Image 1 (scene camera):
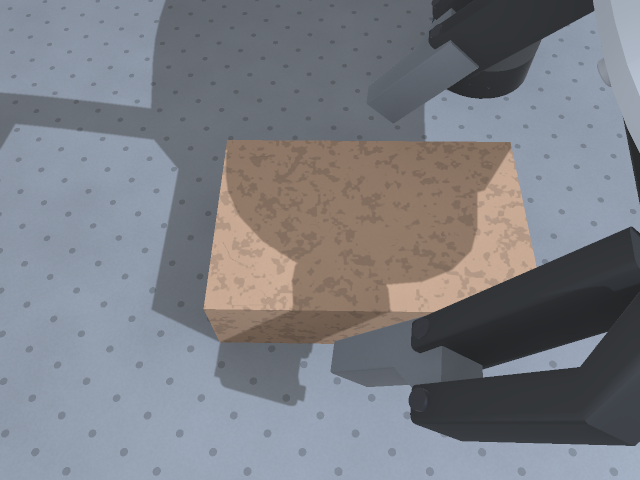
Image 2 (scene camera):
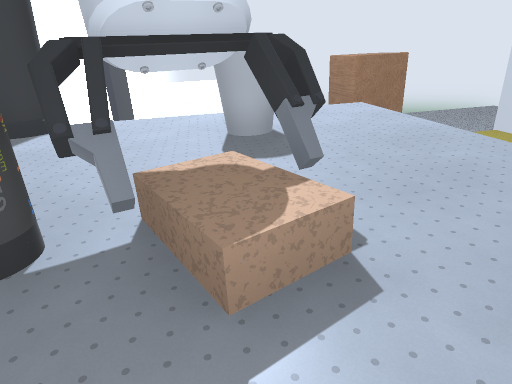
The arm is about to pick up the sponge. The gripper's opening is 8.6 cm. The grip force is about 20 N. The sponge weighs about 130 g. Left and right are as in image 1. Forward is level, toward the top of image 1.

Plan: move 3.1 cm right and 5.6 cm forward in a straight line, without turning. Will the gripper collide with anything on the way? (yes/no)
yes
